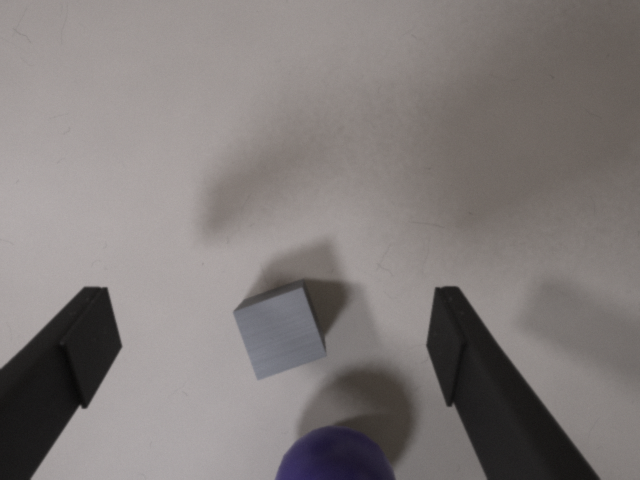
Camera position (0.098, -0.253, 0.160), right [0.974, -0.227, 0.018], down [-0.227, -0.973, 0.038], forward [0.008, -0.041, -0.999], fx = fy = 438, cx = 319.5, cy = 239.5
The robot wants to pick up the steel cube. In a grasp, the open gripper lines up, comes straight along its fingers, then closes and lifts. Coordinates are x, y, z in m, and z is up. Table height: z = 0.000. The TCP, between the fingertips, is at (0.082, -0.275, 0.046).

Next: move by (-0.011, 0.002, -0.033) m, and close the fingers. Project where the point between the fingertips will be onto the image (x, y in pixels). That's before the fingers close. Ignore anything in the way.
(247, 297)

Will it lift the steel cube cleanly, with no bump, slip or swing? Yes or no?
Yes
